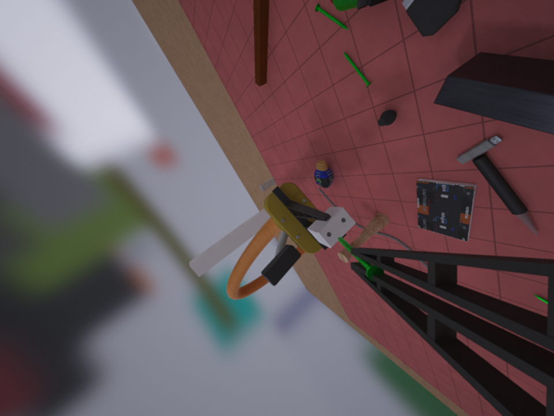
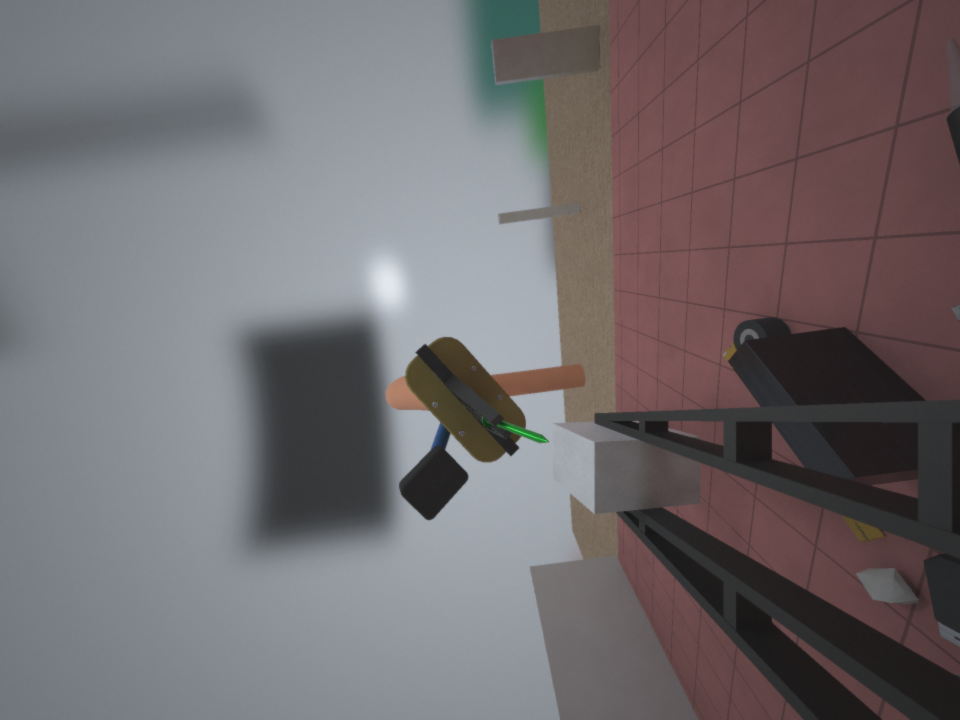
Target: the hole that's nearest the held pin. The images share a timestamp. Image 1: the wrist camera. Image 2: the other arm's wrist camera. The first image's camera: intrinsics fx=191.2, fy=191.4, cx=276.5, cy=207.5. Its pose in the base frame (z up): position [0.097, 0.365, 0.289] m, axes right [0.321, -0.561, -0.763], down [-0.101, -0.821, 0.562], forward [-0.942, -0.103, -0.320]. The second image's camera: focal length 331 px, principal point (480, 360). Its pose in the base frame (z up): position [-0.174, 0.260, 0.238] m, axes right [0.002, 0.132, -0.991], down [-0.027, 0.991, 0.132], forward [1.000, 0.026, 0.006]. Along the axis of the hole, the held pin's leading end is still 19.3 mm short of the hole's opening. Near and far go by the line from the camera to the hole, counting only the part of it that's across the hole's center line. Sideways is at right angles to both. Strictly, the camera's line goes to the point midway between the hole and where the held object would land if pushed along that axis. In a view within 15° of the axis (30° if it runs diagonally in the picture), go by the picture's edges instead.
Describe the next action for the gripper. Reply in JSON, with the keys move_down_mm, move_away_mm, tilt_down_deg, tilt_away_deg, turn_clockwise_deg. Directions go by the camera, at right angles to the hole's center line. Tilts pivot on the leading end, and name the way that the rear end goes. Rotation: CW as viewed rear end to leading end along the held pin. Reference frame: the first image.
{"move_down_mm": 0.2, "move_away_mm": 1.1, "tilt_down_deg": -11, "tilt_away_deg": 6, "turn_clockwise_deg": 0}
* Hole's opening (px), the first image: (329, 234)
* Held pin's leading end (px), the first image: (338, 237)
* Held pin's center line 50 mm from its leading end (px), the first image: (367, 265)
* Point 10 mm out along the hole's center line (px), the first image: (334, 236)
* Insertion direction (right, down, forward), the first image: [-0.16, -0.01, 0.99]
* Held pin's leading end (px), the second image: (548, 441)
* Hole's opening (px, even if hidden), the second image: (570, 451)
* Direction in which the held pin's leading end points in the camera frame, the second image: [0.40, -0.01, -0.92]
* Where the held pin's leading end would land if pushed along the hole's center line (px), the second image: (569, 454)
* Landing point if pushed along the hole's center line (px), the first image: (328, 233)
